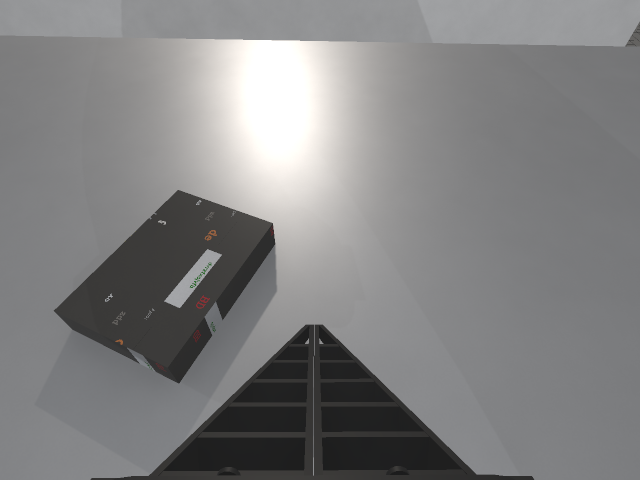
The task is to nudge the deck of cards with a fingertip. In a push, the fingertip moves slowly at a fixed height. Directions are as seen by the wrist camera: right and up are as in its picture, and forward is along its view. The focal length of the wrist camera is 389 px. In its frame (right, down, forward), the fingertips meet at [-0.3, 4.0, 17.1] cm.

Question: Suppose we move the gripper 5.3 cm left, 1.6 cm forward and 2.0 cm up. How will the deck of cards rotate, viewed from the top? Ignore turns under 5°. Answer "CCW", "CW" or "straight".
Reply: straight

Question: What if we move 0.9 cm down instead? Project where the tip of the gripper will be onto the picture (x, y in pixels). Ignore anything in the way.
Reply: [314, 350]
